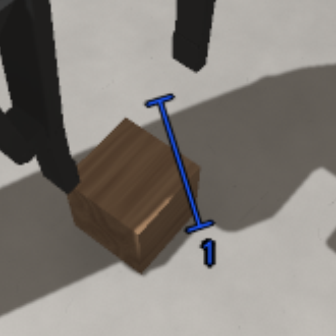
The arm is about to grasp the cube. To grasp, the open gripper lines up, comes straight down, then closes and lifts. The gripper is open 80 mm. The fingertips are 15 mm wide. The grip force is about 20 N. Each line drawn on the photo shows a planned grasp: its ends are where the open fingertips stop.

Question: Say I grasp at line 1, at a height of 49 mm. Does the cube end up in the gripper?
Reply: No
